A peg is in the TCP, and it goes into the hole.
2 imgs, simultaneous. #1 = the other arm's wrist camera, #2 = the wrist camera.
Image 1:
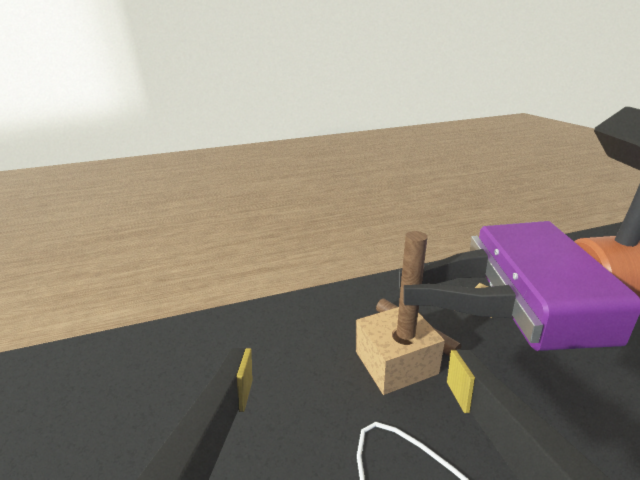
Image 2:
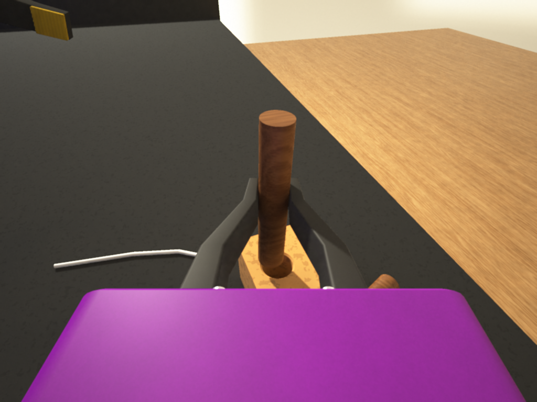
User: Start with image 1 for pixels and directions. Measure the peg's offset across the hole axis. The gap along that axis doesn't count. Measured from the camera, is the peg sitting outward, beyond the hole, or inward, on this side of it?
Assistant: Inward
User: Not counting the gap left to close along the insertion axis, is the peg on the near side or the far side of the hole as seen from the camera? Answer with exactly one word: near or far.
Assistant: near
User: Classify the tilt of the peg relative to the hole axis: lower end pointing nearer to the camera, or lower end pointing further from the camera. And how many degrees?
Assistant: 2° nearer
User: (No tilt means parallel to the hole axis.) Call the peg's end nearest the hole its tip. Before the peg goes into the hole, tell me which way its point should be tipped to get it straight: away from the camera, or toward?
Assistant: Away
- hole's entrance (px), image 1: (404, 335)
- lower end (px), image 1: (406, 333)
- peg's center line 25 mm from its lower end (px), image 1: (408, 310)
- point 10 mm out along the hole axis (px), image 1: (405, 327)
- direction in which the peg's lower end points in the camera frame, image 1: [0.03, 0.89, 0.46]
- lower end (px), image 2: (270, 257)
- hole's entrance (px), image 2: (277, 264)
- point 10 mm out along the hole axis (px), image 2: (277, 254)
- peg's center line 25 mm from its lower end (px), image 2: (272, 230)
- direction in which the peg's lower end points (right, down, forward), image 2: [-0.04, 0.76, 0.65]
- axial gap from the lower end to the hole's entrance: 7 mm
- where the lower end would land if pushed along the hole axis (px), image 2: (270, 264)
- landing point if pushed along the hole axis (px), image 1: (405, 339)
